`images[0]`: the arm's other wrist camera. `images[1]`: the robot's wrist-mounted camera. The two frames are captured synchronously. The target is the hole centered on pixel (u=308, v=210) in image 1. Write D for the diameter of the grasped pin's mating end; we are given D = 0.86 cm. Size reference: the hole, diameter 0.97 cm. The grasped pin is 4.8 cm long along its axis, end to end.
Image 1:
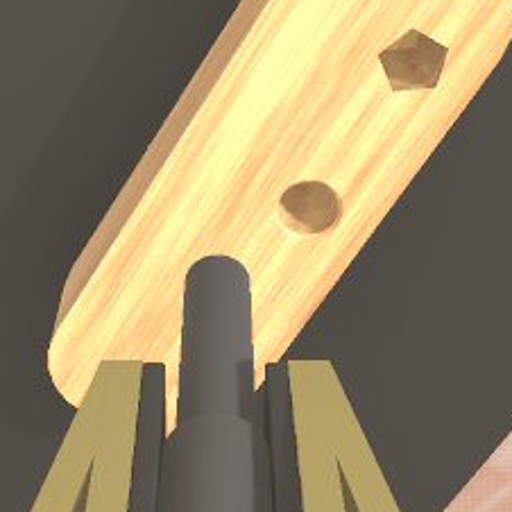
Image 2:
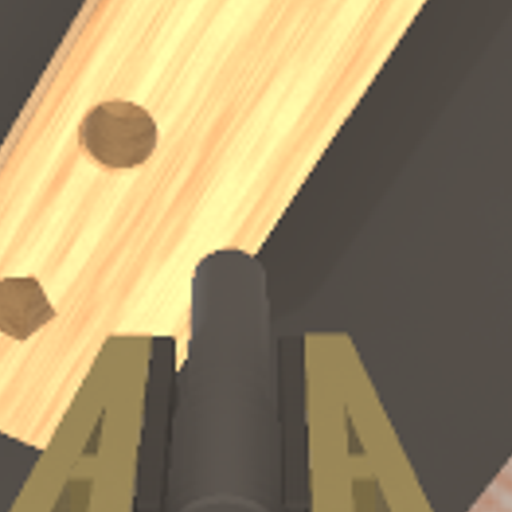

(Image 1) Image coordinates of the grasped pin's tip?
(217, 283)

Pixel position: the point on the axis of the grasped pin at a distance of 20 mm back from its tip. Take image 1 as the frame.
(216, 390)

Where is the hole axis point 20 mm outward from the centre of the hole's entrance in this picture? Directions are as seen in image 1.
(321, 285)

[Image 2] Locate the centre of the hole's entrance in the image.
(120, 136)

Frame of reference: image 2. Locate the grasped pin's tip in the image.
(229, 280)

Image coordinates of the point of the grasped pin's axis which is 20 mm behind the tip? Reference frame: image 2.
(227, 375)

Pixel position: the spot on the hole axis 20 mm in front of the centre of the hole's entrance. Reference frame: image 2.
(107, 206)

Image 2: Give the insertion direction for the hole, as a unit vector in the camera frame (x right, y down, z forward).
[0.01, -0.42, 0.91]

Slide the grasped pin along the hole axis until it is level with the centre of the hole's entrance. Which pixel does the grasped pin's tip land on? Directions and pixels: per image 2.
(233, 176)

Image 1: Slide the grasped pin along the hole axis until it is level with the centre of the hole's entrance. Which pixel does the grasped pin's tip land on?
(217, 178)

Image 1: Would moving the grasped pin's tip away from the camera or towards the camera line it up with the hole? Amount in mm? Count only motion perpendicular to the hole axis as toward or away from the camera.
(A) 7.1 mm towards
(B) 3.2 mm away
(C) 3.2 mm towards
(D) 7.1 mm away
D

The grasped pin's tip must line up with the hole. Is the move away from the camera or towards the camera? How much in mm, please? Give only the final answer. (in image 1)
7.1 mm away

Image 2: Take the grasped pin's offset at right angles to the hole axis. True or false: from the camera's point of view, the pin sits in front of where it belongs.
False

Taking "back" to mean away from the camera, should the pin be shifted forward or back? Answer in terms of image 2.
forward
